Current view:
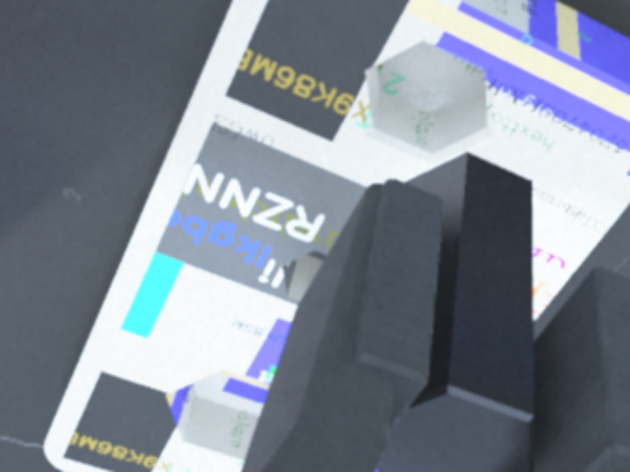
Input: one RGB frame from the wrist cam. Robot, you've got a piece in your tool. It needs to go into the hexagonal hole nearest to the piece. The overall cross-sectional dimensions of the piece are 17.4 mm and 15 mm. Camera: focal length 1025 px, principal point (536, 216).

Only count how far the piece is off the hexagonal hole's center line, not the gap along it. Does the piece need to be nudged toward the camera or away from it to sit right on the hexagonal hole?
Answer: Away from it

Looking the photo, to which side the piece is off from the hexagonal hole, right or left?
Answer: Right

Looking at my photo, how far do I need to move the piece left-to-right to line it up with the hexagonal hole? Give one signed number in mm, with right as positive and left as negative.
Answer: -6.8 mm
